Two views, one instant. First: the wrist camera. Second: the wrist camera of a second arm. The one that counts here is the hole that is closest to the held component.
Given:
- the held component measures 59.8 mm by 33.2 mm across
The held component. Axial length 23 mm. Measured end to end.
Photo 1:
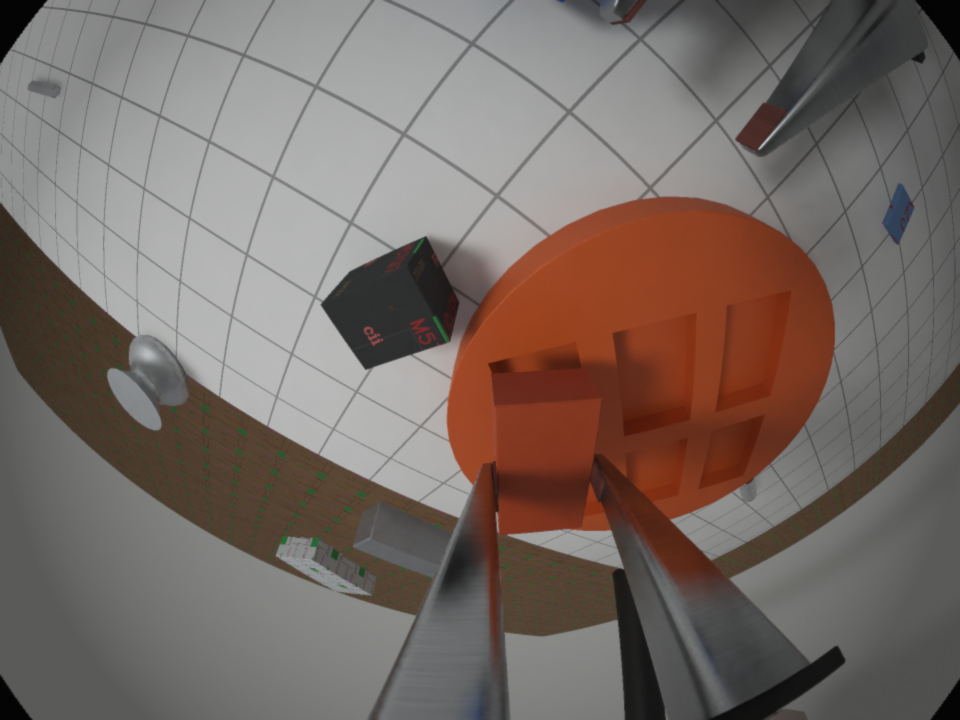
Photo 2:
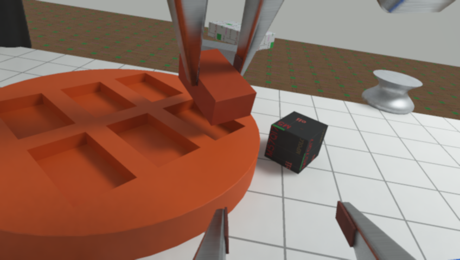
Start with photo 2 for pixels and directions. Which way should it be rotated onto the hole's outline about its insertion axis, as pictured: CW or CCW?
CCW

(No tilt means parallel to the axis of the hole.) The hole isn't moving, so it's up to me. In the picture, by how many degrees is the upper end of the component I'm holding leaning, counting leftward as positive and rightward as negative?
-2°

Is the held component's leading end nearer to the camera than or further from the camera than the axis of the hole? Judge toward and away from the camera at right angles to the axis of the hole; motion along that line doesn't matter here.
Further

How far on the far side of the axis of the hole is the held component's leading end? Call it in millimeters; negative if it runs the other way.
3.0

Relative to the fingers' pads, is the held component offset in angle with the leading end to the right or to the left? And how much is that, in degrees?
0°

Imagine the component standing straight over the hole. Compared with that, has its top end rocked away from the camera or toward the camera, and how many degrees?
Toward the camera, 14 degrees.

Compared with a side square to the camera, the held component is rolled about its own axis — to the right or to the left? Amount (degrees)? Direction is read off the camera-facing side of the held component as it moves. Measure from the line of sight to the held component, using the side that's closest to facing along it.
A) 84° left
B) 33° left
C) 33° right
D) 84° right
C
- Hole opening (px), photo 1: (548, 408)
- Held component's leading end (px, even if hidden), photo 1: (535, 439)
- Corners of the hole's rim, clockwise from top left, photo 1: (487, 363), (576, 341), (596, 443), (527, 456)
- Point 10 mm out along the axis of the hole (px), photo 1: (550, 425)
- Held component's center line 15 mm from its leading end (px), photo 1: (541, 463)
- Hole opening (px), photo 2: (203, 117)
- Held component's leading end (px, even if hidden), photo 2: (212, 96)
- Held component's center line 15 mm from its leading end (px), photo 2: (215, 80)
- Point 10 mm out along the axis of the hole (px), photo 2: (204, 105)
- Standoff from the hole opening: 17.7 mm
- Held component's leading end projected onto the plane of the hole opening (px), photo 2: (210, 116)
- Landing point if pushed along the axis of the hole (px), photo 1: (533, 407)

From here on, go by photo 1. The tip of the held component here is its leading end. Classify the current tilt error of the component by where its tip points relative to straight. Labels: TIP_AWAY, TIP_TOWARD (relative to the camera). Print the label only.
TIP_AWAY

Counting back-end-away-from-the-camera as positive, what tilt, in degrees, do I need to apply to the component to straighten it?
13 degrees
